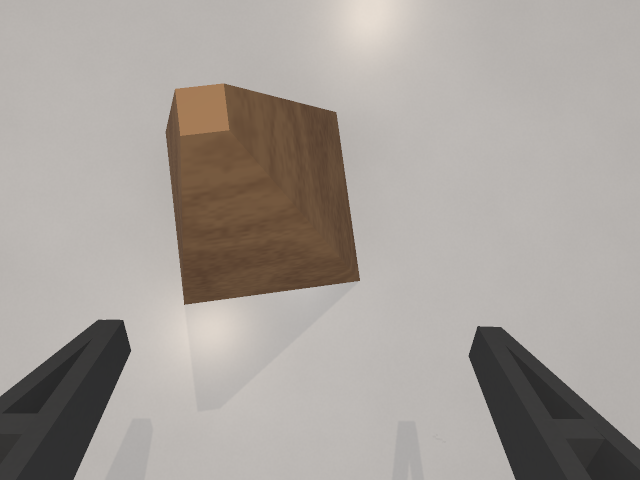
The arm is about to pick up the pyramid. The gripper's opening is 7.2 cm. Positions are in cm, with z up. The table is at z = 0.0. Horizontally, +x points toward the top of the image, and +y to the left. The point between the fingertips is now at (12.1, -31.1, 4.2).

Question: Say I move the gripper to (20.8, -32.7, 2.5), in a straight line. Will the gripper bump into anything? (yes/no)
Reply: yes

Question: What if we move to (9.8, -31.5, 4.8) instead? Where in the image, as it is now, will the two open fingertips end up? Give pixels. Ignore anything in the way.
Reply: (134, 466) and (512, 469)

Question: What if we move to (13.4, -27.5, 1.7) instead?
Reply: (32, 274) and (305, 280)

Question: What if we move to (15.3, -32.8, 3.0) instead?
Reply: (227, 193) and (519, 202)
